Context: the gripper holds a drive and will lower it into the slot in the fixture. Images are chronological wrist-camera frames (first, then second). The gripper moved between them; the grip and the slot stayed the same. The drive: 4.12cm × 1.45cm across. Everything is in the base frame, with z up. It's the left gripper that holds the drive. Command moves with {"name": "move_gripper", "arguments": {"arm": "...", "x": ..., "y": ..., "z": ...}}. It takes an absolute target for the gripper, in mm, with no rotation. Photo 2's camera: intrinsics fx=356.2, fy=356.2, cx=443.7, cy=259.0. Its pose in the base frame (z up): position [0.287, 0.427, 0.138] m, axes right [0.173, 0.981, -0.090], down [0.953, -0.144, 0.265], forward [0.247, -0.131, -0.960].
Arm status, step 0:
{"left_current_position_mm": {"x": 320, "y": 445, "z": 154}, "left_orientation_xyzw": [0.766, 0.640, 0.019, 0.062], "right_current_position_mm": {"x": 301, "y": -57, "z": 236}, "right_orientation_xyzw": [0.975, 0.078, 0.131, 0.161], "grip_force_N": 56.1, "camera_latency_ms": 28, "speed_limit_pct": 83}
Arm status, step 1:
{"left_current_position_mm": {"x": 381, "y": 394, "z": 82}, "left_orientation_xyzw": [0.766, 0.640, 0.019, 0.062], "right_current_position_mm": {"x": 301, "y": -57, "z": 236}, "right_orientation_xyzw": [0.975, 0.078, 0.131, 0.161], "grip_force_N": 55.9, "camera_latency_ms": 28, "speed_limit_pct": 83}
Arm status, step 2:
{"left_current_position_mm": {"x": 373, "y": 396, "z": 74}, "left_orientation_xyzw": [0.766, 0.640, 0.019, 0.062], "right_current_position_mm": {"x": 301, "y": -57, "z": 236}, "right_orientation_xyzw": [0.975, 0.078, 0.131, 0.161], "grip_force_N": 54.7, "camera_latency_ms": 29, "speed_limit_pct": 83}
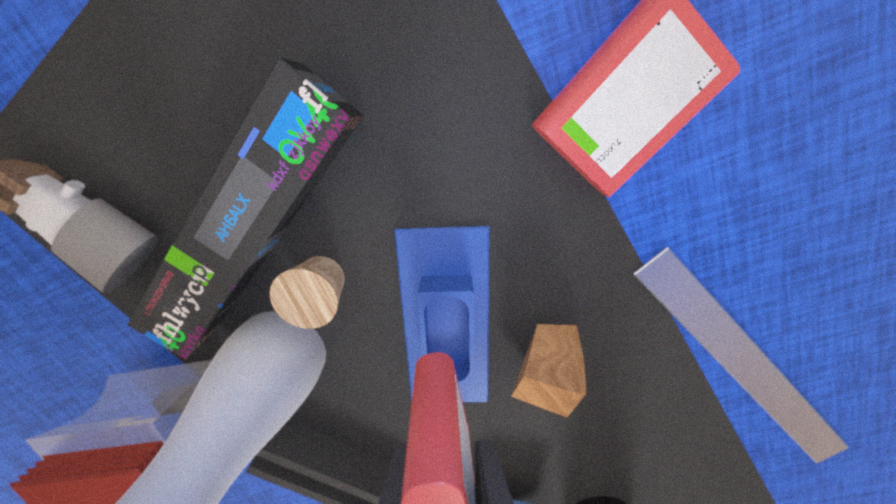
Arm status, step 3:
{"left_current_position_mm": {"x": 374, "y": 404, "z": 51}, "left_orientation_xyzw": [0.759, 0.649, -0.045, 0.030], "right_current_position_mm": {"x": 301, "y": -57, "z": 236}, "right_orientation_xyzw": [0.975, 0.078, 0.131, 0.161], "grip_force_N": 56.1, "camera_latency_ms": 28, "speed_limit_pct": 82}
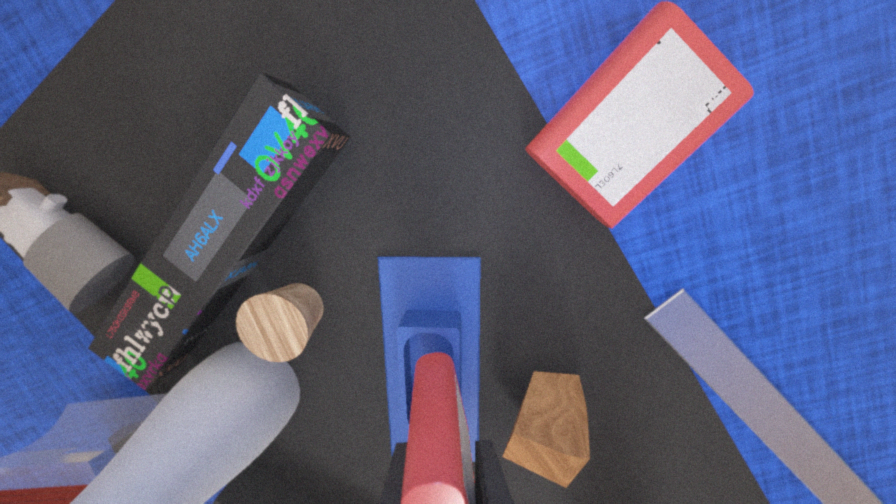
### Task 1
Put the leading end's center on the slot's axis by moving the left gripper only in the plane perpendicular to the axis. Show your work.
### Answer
Now at {"x": 374, "y": 404, "z": 51}
Move by {"x": -5, "y": -4, "z": 0}
x: 374 - 5 = 369
y: 404 - 4 = 400
z: 51 + 0 = 51
Answer: {"name": "move_gripper", "arguments": {"arm": "left", "x": 369, "y": 400, "z": 51}}
